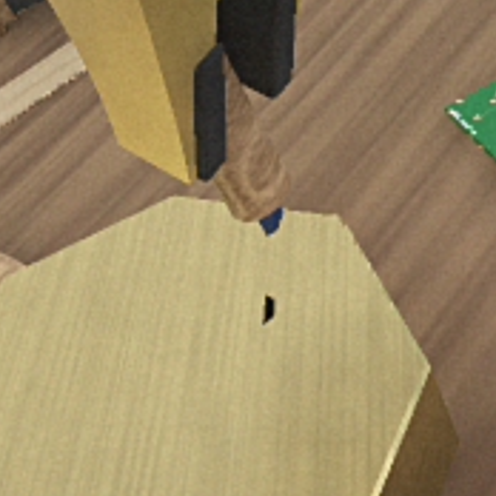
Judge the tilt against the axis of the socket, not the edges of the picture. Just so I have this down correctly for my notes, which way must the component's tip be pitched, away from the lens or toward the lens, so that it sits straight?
Away

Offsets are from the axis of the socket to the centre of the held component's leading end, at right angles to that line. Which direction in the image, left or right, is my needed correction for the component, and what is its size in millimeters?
Left, 6.4 mm

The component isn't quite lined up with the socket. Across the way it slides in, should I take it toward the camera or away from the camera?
away

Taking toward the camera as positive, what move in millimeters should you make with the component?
-2.3 mm

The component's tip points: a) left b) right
b

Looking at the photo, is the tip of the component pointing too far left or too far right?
It's pointing too far right.

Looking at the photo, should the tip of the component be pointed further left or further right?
It should be pointed further left.

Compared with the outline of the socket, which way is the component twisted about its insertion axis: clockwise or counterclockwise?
It's twisted clockwise.

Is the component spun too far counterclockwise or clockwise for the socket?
Clockwise

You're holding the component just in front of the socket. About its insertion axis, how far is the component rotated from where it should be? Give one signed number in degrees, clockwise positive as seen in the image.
+10°
